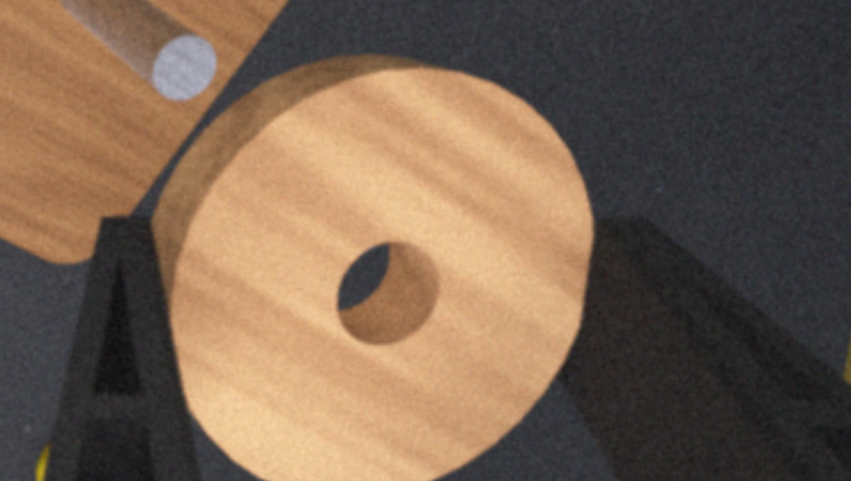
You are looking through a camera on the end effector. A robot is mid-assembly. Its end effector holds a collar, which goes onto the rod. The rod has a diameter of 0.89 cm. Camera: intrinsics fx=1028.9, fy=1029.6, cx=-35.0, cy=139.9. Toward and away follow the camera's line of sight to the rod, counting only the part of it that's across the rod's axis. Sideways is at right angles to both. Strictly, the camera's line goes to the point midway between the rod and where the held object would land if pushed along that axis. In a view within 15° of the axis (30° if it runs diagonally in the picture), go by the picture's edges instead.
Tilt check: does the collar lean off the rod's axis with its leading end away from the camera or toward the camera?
away
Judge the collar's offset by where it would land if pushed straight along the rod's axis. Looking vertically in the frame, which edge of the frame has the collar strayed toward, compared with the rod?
The bottom edge
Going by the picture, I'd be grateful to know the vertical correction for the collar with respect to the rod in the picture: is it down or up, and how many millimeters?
Up, 5.2 mm
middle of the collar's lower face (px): (342, 262)
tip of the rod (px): (184, 68)
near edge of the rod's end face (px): (162, 49)
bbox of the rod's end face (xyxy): [153, 36, 216, 99]
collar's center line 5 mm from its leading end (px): (370, 282)
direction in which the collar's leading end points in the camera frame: [-0.16, -0.23, 0.96]
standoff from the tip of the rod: 41.6 mm
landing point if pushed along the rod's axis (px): (162, 102)
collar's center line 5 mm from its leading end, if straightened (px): (373, 290)
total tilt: 11°
